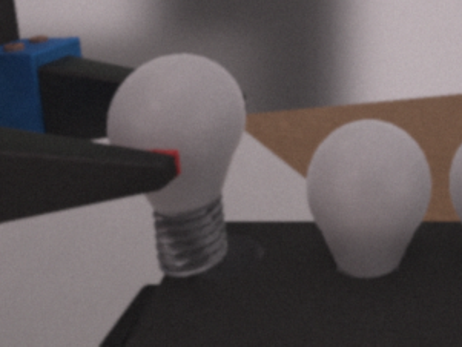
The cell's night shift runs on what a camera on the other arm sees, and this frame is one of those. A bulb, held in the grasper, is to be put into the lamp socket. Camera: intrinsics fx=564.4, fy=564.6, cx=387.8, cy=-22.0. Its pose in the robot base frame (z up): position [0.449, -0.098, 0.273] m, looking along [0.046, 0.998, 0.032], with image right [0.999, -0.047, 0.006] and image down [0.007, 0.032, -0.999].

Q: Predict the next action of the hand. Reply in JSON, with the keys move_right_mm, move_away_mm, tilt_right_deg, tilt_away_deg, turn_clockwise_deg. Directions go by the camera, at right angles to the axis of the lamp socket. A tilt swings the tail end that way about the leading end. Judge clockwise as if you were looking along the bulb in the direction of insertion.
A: {"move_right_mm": 6.4, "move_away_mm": -0.5, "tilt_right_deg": 4, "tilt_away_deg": -1, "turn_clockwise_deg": 0}
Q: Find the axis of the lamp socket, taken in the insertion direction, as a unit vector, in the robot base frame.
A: [0.00, 0.15, -0.99]
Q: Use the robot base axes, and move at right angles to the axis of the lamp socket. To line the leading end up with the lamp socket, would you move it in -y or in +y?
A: +y
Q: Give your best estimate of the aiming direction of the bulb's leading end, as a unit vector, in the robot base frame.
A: [0.07, 0.16, -0.99]
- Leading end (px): (193, 257)
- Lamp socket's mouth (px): (225, 256)
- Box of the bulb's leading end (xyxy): [159, 238, 226, 278]
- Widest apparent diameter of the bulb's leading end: 70 px
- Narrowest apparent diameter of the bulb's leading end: 35 px
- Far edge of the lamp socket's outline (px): (224, 235)
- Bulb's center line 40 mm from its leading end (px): (174, 71)
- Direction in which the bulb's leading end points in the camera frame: [0.05, 0.99, 0.13]
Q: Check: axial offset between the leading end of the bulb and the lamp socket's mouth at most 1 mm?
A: Yes
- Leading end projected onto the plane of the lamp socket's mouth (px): (193, 259)
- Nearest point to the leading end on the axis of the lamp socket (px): (225, 253)
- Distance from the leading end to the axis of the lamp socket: 6 mm
